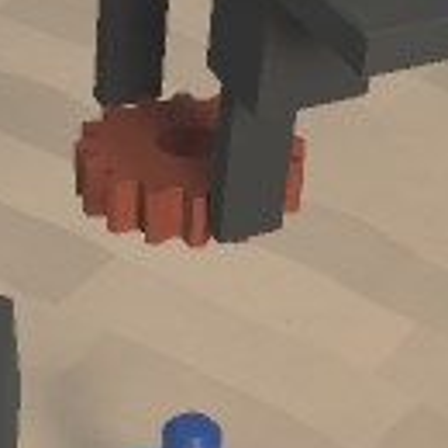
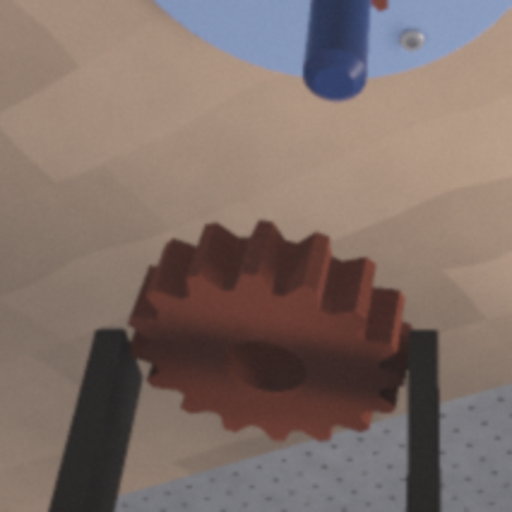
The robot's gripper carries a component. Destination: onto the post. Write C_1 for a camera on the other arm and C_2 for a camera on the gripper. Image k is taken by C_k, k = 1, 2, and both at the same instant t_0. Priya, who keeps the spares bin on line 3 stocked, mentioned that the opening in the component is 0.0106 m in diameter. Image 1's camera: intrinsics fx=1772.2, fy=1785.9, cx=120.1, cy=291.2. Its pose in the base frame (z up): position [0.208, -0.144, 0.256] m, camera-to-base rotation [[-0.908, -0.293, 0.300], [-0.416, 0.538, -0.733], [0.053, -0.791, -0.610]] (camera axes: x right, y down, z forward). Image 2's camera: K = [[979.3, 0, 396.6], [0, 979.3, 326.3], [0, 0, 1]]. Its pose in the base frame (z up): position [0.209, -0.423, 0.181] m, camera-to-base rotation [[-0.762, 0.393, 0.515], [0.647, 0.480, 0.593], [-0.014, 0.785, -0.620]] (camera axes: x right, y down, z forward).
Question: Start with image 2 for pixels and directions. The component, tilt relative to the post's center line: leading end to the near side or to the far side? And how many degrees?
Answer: 1° to the near side

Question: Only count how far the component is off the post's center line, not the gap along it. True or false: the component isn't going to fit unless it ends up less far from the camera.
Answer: True

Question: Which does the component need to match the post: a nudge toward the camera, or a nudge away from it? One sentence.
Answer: It needs a nudge toward the camera.

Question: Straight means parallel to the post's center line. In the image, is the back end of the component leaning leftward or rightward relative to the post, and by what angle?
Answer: Leftward, 6°

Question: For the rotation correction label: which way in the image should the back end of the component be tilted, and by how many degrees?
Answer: Right, 6°

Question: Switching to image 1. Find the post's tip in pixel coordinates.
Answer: [193, 424]

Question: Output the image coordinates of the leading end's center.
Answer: [188, 190]

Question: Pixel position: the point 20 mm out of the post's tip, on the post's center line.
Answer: [203, 331]

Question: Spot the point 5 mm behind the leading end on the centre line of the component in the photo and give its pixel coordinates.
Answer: [189, 162]

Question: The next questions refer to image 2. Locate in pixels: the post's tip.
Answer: [334, 83]

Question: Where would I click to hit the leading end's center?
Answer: [278, 315]

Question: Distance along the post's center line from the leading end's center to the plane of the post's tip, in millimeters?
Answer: 44.9 mm

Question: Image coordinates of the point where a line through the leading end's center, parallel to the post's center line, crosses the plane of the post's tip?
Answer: [304, 95]

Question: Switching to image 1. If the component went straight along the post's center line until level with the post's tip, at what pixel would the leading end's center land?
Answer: [168, 409]
